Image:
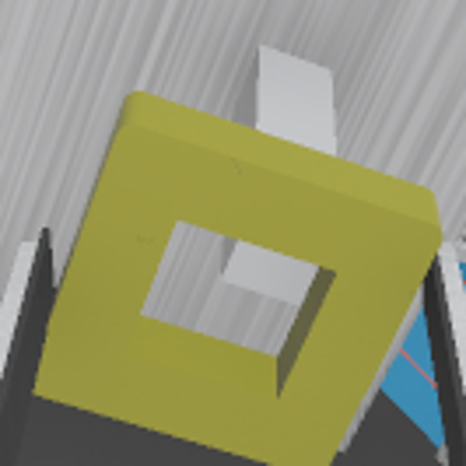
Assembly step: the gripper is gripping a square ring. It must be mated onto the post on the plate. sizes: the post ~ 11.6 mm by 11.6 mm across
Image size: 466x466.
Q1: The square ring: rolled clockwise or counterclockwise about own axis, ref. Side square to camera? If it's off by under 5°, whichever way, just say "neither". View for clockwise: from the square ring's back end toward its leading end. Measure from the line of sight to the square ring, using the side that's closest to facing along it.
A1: clockwise
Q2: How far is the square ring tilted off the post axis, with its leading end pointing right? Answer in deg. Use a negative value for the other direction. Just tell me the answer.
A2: 0
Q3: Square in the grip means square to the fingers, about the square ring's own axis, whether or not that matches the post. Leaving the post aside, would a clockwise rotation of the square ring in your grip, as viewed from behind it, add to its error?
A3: Yes
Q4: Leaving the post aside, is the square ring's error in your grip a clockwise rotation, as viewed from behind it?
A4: Yes
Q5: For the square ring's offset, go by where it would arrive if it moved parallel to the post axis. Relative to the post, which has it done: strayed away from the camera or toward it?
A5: away
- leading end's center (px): [231, 272]
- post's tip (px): [280, 258]
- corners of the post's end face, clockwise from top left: [253, 205], [341, 235], [306, 308], [220, 280]
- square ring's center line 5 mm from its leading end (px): [230, 294]
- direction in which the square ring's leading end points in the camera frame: [0.00, -0.51, 0.86]
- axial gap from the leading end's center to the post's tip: 0.1 cm
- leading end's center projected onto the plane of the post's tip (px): [231, 267]
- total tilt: 1°
